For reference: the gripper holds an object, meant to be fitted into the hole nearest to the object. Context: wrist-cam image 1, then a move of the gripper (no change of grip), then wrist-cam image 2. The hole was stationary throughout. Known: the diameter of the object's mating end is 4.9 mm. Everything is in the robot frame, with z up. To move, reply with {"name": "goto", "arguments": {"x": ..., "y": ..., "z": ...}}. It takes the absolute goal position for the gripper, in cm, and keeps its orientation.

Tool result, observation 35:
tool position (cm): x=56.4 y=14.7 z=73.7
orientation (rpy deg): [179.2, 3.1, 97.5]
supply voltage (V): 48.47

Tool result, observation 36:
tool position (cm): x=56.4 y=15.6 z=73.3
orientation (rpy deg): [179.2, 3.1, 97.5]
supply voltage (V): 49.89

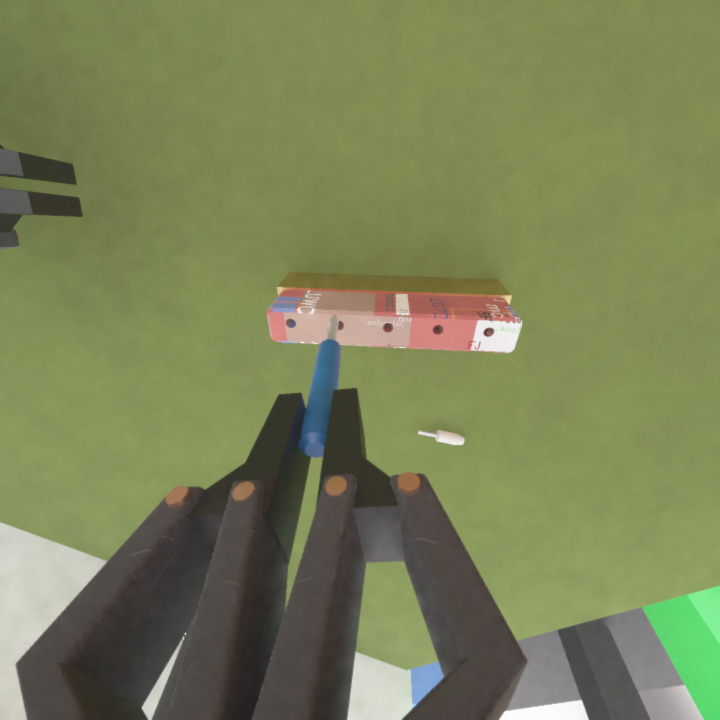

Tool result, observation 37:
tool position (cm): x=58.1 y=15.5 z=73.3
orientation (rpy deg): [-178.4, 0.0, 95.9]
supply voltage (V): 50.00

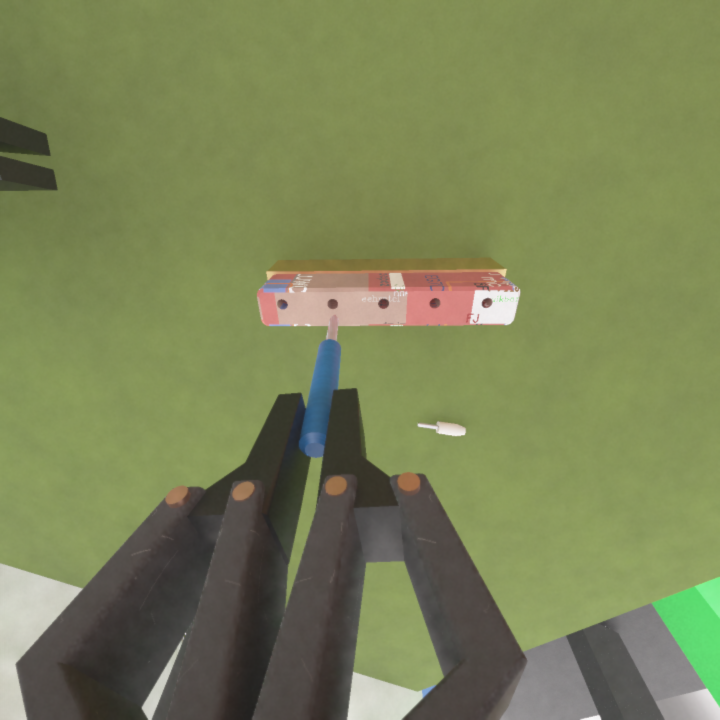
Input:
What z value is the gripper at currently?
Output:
73.3
